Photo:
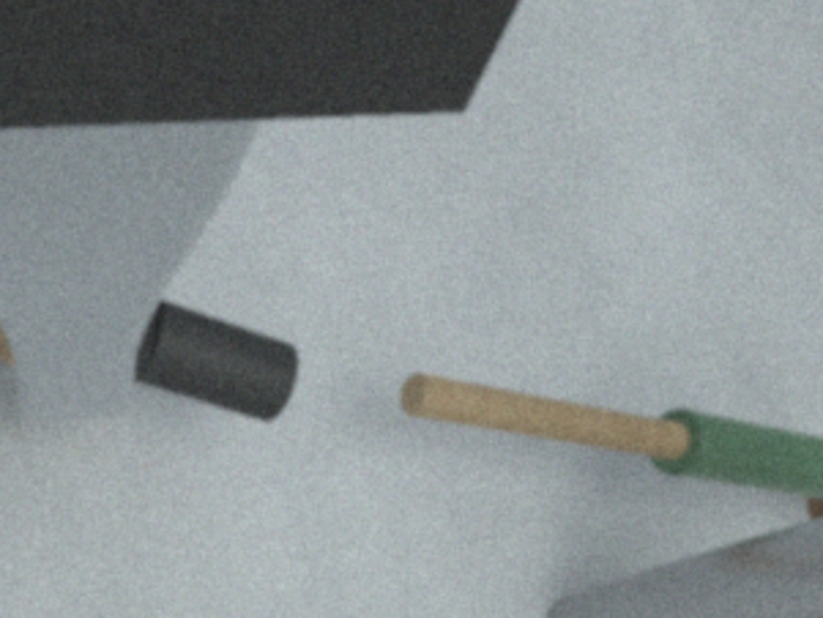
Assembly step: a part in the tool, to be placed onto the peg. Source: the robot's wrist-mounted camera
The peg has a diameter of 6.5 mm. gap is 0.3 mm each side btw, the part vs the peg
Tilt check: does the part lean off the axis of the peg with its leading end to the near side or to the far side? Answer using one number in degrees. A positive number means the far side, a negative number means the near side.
-13

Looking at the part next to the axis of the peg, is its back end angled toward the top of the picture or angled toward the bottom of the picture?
Up

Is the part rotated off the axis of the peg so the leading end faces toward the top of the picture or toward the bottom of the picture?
Down
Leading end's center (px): [279, 383]
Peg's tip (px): [412, 393]
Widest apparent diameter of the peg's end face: 36 px
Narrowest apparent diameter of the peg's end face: 24 px
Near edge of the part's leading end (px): [296, 385]
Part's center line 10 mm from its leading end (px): [212, 361]
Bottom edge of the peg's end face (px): [408, 411]
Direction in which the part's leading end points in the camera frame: [0.90, 0.25, 0.35]
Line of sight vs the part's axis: 67°
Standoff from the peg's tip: 24.2 mm
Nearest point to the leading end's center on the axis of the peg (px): [278, 369]
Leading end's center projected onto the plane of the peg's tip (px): [413, 406]
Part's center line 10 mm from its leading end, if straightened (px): [218, 372]
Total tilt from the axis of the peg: 15°
